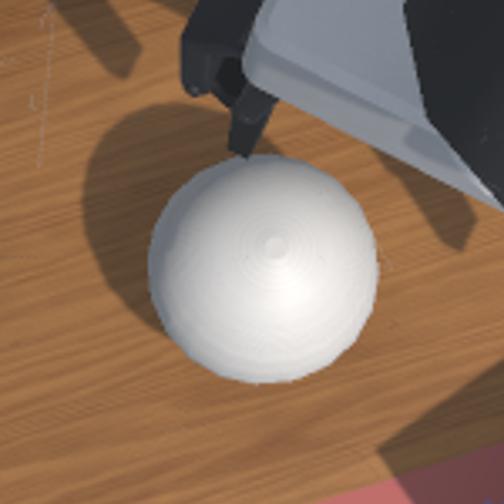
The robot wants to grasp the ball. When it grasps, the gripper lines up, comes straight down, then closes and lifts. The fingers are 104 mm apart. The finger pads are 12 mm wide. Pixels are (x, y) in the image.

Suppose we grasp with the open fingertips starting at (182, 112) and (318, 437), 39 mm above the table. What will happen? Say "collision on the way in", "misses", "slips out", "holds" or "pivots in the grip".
holds
